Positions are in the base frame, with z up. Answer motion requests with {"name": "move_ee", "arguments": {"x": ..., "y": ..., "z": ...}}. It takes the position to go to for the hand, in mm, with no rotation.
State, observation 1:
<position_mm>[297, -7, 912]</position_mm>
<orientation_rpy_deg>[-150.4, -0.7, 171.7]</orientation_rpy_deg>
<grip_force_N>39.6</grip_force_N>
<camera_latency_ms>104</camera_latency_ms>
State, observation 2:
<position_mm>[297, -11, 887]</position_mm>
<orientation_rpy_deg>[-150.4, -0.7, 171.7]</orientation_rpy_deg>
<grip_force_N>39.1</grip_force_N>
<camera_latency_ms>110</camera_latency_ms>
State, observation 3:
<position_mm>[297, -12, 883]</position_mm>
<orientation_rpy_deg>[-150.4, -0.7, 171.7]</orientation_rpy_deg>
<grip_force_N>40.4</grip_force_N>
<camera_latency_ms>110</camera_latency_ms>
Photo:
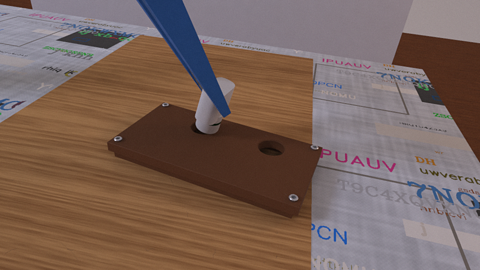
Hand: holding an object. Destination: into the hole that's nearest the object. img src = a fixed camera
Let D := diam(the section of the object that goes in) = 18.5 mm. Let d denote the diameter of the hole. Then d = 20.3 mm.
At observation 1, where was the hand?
[297, -7, 912]
